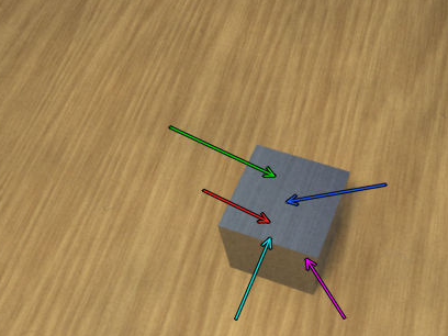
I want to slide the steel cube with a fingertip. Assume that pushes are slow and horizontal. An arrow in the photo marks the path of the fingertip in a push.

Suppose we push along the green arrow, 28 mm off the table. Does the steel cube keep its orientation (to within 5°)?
No.
